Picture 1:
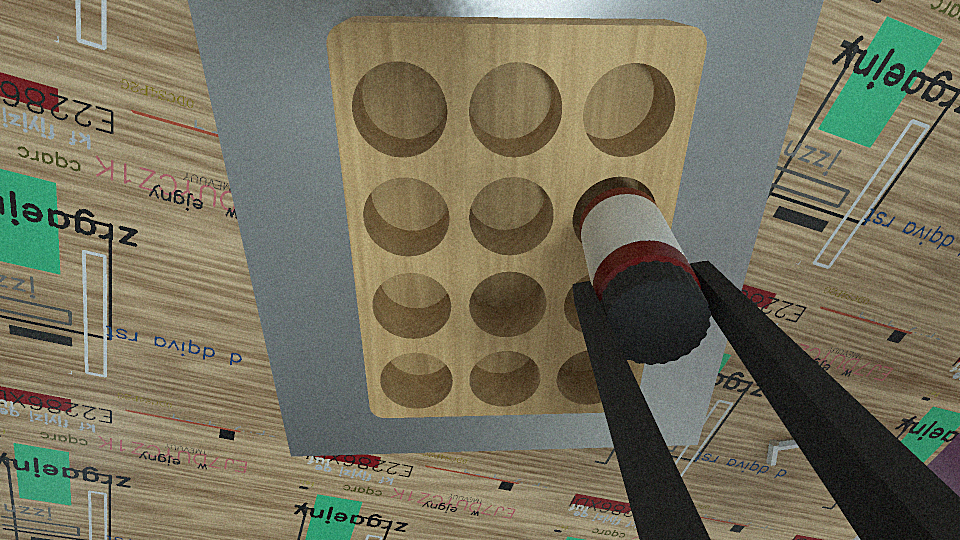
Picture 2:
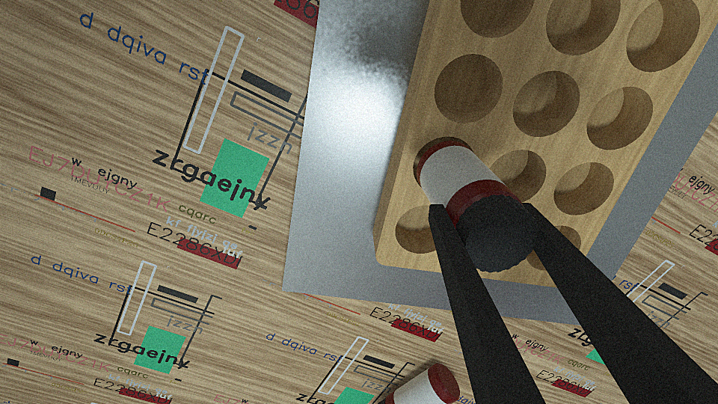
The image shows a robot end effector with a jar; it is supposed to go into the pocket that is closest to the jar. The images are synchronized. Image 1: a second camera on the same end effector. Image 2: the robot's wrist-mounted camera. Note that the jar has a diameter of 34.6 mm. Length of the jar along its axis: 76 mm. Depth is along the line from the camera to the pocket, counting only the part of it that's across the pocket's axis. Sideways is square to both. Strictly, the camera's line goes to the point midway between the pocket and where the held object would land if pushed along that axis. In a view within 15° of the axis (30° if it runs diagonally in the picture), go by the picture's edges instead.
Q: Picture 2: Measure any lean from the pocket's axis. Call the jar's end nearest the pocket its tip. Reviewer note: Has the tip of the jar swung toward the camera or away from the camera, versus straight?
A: The tip has swung 3° toward the camera.

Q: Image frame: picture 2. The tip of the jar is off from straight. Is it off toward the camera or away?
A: toward

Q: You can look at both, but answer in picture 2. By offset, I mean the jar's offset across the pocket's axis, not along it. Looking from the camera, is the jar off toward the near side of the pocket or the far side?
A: Near side

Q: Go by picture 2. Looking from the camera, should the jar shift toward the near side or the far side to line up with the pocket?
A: Far side

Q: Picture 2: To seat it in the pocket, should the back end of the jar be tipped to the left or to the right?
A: left
